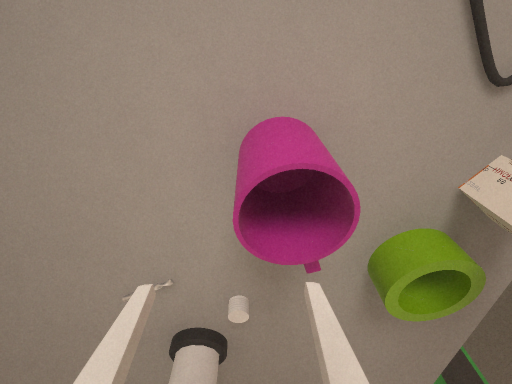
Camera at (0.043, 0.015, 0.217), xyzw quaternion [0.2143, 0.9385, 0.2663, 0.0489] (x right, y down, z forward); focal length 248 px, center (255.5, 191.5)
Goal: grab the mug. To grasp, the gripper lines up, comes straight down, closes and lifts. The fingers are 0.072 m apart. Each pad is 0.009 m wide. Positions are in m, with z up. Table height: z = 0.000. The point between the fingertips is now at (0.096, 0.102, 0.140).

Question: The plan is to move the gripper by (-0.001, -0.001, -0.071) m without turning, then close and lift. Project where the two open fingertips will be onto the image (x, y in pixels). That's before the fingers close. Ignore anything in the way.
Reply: (187, 202) and (287, 202)

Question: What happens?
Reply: It's held firmly, and lifts cleanly.

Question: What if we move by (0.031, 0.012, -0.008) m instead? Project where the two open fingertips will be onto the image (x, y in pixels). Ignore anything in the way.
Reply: (127, 305) and (257, 303)

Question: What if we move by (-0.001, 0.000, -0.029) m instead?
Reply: (172, 245) and (296, 243)

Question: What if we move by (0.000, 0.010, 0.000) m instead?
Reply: (167, 301) and (311, 298)

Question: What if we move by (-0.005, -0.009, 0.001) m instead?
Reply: (150, 275) and (309, 273)

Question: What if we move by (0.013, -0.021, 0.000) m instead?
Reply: (101, 269) and (262, 267)

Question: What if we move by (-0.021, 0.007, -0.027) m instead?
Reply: (207, 243) and (333, 242)

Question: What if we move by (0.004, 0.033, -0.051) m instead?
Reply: (201, 256) and (300, 254)

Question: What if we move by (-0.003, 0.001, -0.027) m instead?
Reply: (176, 247) and (302, 246)
